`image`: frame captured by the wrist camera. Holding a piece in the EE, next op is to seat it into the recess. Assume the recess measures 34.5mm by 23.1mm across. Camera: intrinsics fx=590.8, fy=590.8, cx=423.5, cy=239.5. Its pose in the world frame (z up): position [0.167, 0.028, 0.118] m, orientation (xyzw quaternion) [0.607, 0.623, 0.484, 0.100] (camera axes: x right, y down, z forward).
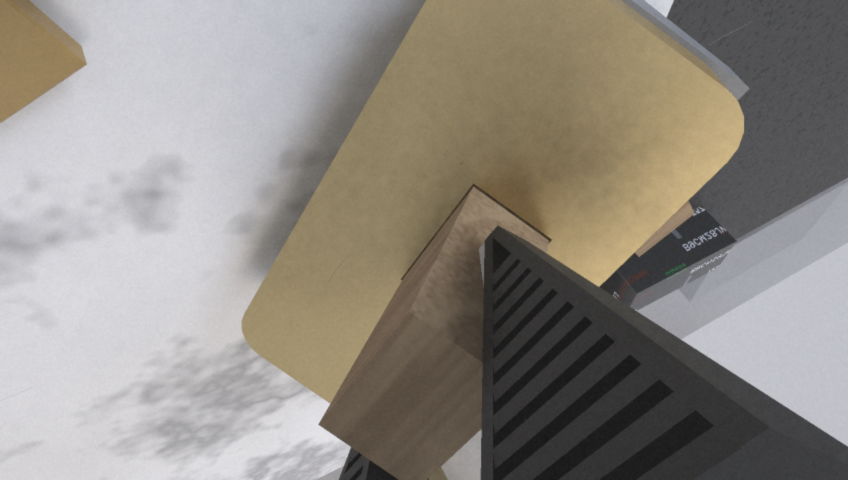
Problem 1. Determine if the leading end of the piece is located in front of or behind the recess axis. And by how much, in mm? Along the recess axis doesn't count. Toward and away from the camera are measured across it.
behind, 0.1 mm

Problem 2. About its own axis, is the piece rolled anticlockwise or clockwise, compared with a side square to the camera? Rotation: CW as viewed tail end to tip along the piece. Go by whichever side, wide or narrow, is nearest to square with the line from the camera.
clockwise

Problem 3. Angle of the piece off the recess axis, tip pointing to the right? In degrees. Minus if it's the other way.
0

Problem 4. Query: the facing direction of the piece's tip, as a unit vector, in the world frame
[0.26, 0.72, -0.64]
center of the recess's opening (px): (472, 260)
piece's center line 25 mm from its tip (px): (449, 316)
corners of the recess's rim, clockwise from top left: (473, 183), (552, 239), (471, 328), (400, 279)
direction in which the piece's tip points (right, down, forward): [0.26, -0.44, 0.86]
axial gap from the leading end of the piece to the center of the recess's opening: 0.2 mm
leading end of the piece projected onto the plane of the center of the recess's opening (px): (471, 261)
